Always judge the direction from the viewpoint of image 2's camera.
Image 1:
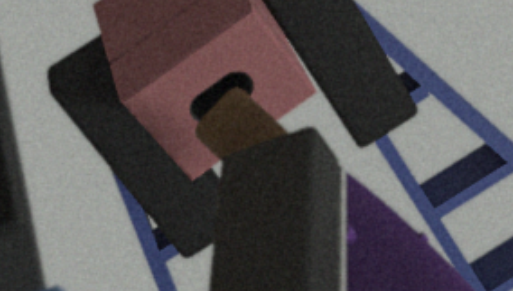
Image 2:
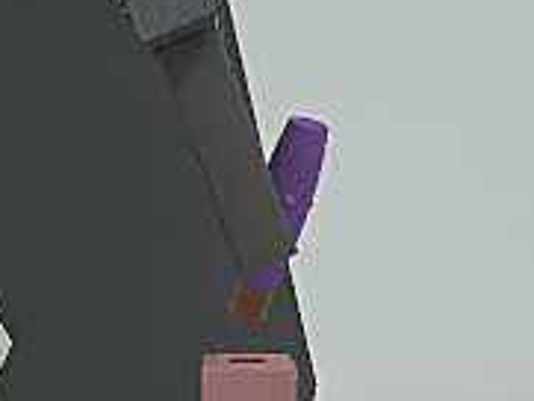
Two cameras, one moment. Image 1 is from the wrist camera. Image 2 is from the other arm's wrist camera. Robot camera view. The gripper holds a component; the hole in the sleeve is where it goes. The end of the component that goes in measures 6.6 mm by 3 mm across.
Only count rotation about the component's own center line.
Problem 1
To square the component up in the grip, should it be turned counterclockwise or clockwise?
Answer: Clockwise

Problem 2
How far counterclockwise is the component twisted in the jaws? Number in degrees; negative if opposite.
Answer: +8.1
